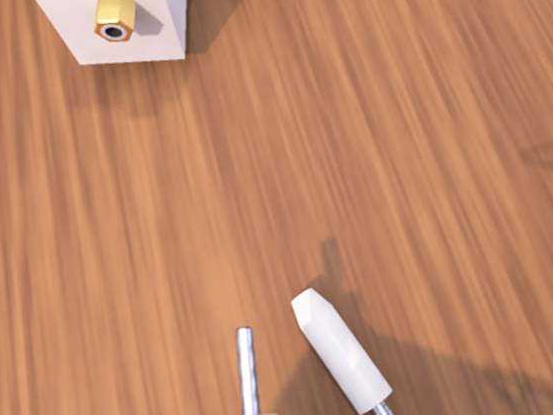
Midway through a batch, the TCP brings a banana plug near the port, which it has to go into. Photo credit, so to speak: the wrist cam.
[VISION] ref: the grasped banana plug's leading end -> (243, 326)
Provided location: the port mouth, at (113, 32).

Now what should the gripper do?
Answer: Swing the banana plug's rear end 4° left, pivoting on its tip. Shift the banana plug 33.2 mm left and 7.1 mm away from the camera. Then push it straight in.
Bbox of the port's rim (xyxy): [104, 26, 122, 37]
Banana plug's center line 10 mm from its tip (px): (247, 376)
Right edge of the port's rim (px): (122, 32)
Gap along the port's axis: 78.3 mm
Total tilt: 4°
